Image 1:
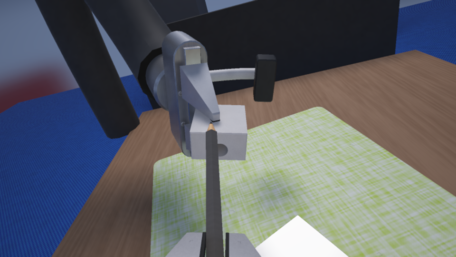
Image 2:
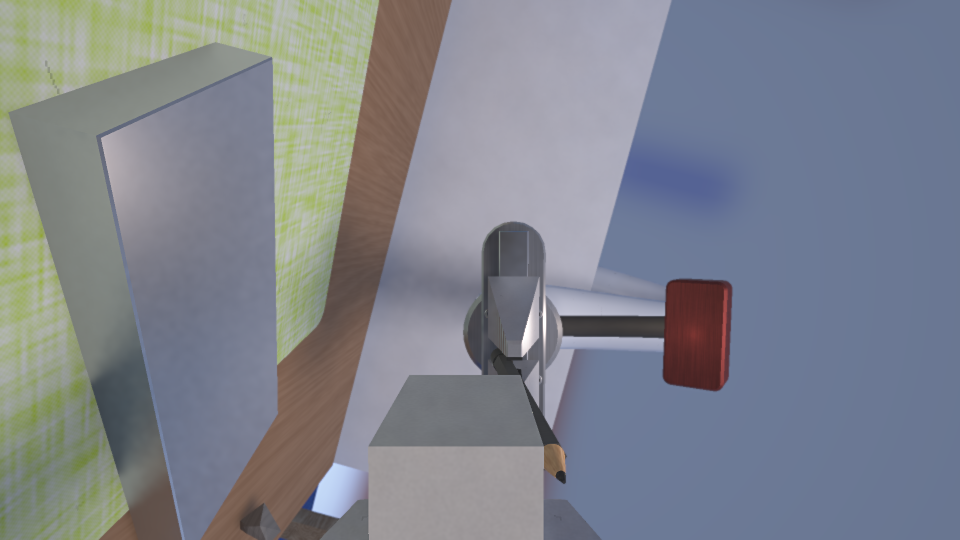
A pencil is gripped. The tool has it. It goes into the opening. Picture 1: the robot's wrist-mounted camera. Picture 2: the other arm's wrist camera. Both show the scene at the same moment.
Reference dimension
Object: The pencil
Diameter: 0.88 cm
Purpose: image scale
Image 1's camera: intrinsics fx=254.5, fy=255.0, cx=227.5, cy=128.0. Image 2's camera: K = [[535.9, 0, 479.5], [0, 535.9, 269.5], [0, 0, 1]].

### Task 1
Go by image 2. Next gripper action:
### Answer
Tilt the pencil's back end 5.3° to the right and 5.4° further from the camera, pivoting on its leading end. Shift the pencil 26 mm to the left and 10 mm nearer to the camera. Then guide it straight in.
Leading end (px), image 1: (211, 122)
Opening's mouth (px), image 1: (219, 150)
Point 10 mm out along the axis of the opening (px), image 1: (219, 158)
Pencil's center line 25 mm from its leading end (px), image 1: (211, 145)
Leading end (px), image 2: (564, 482)
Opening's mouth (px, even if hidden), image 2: (453, 460)
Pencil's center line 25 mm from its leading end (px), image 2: (542, 439)
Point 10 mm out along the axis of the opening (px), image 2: (455, 445)
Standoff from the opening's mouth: 3 mm
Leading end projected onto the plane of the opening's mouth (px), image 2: (566, 487)
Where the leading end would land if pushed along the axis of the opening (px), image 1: (211, 120)

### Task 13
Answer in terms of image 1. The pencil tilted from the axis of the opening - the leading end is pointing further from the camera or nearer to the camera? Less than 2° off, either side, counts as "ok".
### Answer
Nearer
